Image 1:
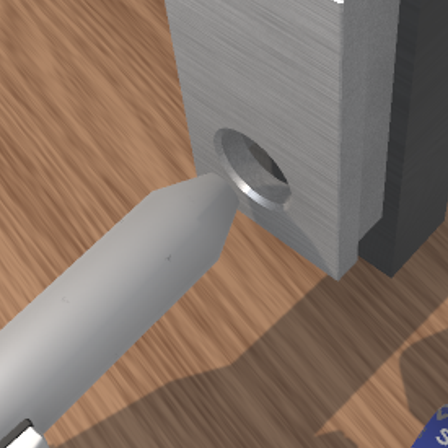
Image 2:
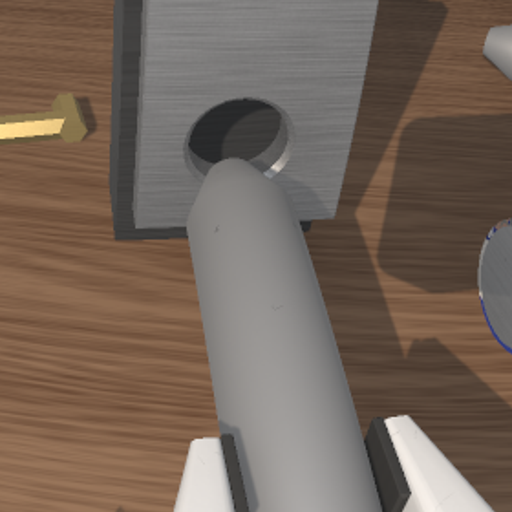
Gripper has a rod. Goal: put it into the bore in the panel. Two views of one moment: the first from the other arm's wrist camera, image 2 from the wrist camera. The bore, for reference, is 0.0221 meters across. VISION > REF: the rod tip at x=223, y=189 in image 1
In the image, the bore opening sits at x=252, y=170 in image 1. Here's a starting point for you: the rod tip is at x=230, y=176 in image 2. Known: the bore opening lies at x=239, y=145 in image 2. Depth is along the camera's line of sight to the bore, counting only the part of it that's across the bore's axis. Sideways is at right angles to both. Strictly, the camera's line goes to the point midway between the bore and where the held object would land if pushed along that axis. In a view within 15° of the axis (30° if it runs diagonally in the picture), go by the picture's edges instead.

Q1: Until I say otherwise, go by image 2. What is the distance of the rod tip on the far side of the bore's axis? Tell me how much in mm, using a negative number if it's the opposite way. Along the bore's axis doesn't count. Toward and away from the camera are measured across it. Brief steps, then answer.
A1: Image 2: leading end at x=230, y=176, bore at x=239, y=145
Image 1: leading end at x=223, y=189, bore at x=252, y=170
Let g be the gap along the axis, d the offset away from image 2's camera, and s the offset to the right in image 2
s ≈ -3.9 mm
In image 2 it looks 5.5 mm out along the axis: 0.62 g + 0.79 d + 0.01 s = 5.5
In image 1 it looks 7.9 mm out along the axis: 0.91 g + 0.27 d - 0.31 s = 7.9
Solving: g = 6.9 mm, d = 1.6 mm
Answer: 1.6
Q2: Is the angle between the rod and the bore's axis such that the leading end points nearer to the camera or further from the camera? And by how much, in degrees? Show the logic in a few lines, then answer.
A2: If it were straight, the rod would be seen about 40° from end-on
It's seen about 43° from end-on
Its rear end leans 43 - 40 = 3° further from the camera, so its leading end points nearer to the camera
Answer: 3° nearer
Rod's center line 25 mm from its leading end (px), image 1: x=146, y=262
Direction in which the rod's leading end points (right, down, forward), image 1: [0.65, -0.65, 0.39]
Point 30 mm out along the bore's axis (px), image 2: x=270, y=239
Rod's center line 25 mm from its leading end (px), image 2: x=251, y=264
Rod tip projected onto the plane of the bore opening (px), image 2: x=224, y=157
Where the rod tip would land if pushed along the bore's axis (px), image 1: x=243, y=171
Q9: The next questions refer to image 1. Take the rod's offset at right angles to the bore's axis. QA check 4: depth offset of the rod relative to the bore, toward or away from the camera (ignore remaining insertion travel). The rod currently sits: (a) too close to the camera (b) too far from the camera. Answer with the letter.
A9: b
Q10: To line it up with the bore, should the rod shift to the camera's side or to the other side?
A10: the camera's side
